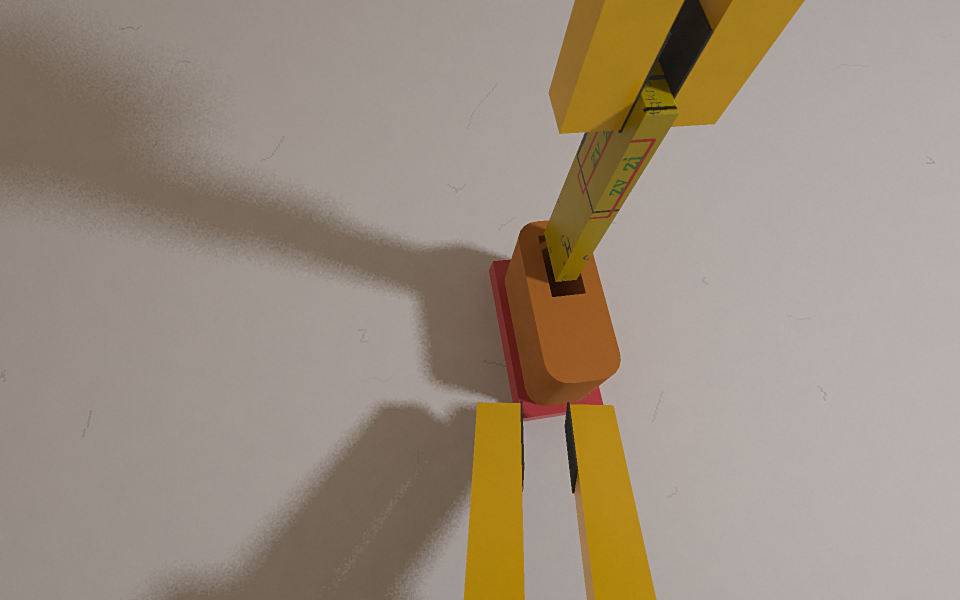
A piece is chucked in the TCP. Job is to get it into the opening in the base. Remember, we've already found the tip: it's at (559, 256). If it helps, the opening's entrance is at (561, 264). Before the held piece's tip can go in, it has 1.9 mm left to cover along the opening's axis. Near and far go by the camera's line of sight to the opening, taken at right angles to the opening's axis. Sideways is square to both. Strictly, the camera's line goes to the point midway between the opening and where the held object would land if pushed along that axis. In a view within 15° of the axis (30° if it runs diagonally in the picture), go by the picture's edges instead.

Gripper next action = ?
Move the piece 2 mm right. Then push it straight in.

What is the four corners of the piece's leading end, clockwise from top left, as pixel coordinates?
(545, 234), (562, 232), (574, 279), (556, 281)

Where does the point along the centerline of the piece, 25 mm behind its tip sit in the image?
(582, 210)

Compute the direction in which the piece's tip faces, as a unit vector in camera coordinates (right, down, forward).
[-0.09, 0.39, 0.91]

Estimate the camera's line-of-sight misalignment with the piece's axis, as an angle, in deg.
31.3

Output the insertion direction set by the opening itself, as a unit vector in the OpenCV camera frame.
[-0.09, 0.39, 0.92]

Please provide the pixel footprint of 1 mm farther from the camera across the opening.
2.9

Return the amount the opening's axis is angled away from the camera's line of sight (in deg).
30.6

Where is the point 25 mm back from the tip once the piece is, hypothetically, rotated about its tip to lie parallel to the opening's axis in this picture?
(582, 210)

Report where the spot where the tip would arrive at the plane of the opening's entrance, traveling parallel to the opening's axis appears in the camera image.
(558, 259)
